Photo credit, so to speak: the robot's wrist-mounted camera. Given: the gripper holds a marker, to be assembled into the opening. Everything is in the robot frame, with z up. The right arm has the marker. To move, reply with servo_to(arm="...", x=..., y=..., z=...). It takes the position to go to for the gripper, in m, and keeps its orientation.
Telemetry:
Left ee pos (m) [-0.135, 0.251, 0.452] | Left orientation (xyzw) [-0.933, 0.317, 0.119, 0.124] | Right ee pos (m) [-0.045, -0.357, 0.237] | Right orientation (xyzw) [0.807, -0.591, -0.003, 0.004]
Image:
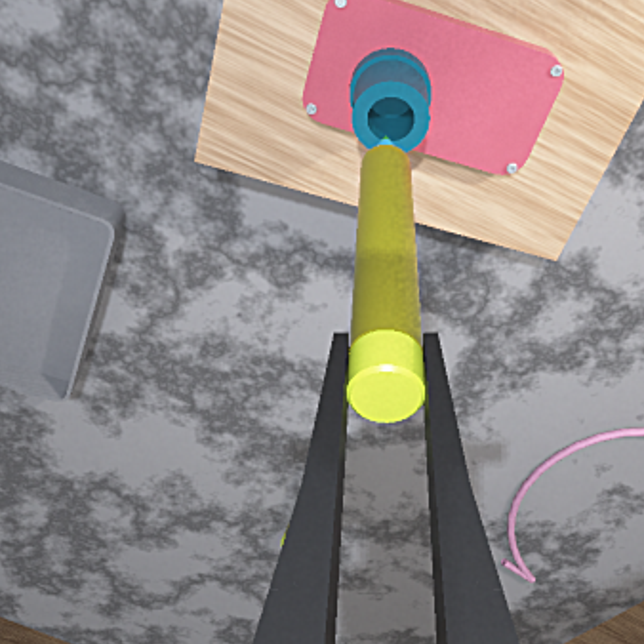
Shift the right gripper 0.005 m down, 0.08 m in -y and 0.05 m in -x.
servo_to(arm="right", x=-0.095, y=-0.437, z=0.232)
